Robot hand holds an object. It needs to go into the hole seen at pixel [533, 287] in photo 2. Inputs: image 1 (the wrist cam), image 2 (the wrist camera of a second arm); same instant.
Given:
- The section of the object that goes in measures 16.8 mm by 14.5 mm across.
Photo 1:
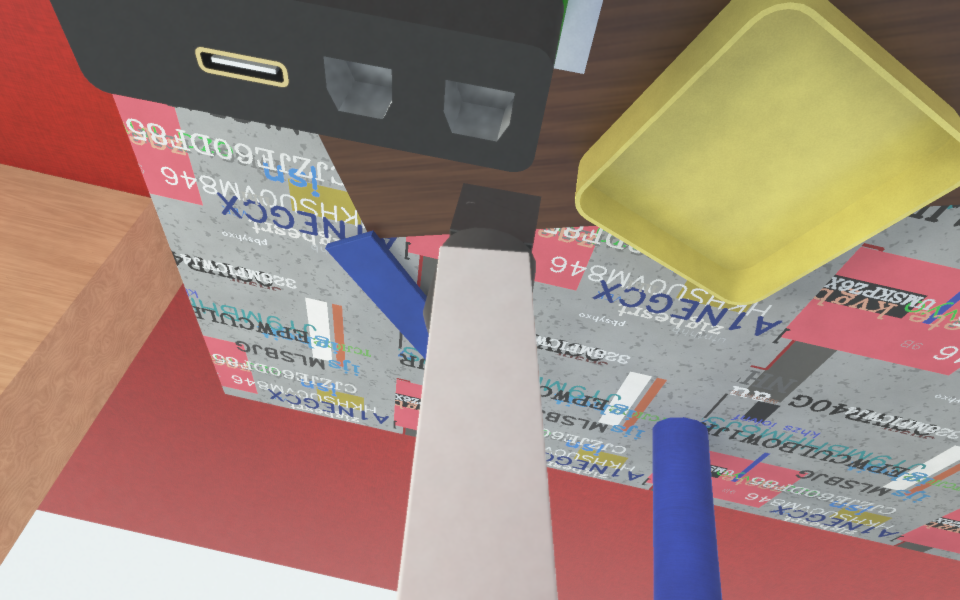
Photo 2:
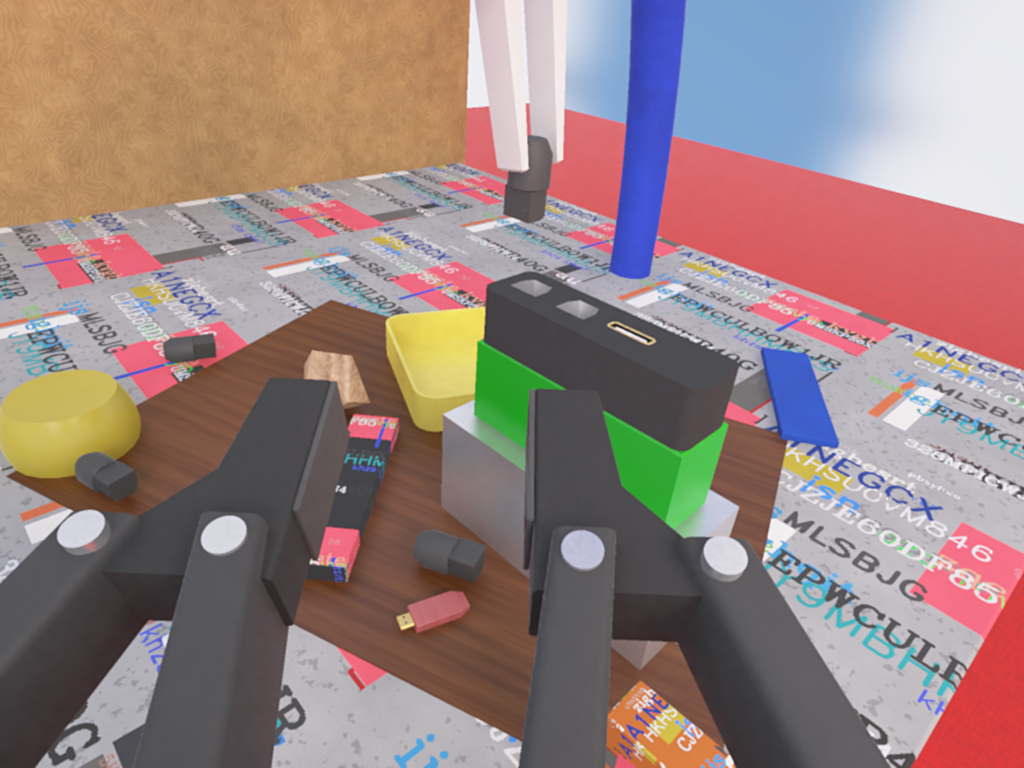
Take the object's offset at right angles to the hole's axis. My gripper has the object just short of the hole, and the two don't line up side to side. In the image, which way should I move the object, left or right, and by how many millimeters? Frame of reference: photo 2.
Right, 7 mm
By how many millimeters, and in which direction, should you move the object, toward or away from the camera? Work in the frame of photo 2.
9 mm toward the camera
